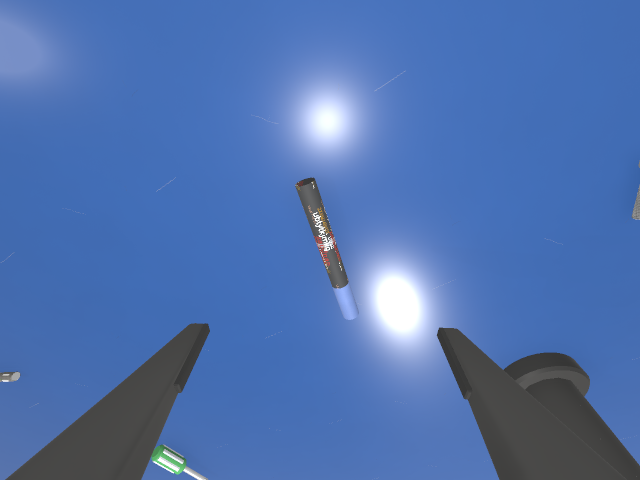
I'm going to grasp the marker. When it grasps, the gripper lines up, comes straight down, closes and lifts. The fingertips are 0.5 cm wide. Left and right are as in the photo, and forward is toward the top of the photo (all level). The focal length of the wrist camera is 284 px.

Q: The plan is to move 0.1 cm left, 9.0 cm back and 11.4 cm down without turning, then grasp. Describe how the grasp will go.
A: It's held firmly, and lifts cleanly.

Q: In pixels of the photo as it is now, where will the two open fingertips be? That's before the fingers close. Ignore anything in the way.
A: (267, 304) and (377, 306)

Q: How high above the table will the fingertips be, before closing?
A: 0.7 cm

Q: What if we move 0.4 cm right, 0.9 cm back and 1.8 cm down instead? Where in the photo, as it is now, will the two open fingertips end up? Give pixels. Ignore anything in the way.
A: (232, 313) and (429, 316)

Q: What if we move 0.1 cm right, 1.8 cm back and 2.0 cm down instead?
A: (230, 322) and (420, 325)

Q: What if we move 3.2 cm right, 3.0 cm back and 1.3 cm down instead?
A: (284, 348) and (476, 351)

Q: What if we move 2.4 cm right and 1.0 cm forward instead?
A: (258, 311) and (496, 315)

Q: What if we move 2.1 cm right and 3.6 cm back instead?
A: (261, 376) and (463, 380)

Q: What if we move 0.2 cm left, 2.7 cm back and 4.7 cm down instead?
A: (240, 302) and (401, 304)

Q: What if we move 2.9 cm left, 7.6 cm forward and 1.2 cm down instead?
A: (104, 158) and (388, 161)
